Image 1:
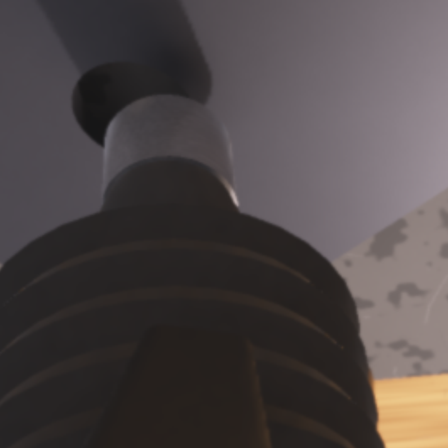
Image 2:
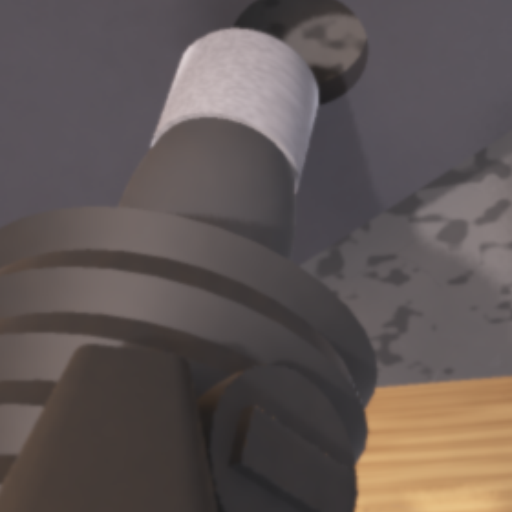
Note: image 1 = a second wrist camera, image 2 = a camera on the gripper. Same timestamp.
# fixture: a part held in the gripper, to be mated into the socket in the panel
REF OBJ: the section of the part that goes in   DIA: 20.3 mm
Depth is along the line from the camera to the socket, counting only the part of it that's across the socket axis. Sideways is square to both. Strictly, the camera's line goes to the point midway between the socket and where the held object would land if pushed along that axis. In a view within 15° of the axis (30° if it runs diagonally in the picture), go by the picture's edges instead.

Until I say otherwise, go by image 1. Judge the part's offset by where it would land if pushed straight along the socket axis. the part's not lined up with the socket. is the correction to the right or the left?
to the left
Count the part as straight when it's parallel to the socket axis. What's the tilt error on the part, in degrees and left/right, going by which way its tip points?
7° left
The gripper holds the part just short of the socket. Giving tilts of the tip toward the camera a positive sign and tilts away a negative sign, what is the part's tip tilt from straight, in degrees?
-8°
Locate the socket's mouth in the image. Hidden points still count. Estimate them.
[134, 113]
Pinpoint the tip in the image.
[168, 145]
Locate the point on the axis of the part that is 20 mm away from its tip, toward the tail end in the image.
[171, 223]
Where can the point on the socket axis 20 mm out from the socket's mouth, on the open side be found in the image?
[114, 194]
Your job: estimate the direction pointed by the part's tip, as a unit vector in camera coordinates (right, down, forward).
[-0.17, -0.72, 0.67]
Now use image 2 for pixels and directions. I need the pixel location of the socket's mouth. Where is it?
[298, 51]
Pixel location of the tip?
[250, 83]
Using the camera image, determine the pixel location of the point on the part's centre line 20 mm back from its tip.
[219, 185]
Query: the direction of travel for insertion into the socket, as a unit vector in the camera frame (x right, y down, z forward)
[-0.01, -0.78, 0.62]
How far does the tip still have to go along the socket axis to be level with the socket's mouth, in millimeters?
8.0 mm
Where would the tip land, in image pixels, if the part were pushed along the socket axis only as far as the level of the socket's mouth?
[252, 49]
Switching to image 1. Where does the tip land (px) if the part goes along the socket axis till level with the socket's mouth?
[175, 114]
